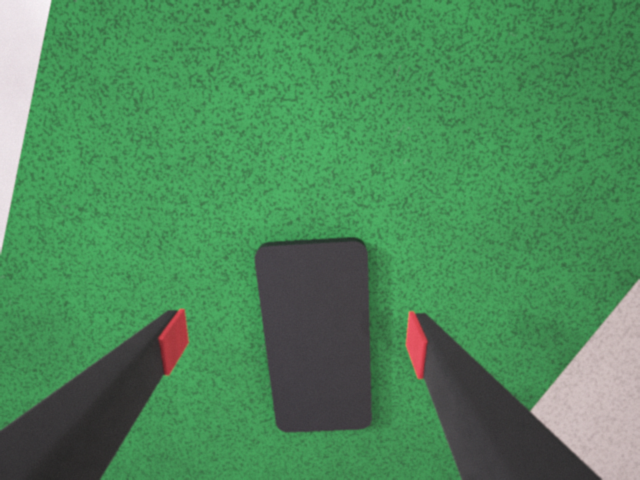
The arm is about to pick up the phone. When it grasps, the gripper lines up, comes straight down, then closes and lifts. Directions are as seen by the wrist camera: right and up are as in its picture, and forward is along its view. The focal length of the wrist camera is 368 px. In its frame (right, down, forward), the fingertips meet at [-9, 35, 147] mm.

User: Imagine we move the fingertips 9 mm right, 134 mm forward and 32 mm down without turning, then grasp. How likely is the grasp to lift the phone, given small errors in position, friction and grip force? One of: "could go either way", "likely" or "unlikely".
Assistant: likely

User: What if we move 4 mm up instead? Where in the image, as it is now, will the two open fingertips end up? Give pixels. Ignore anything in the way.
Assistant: [187, 315] and [407, 318]

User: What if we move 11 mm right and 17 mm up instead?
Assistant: [215, 283] and [435, 286]
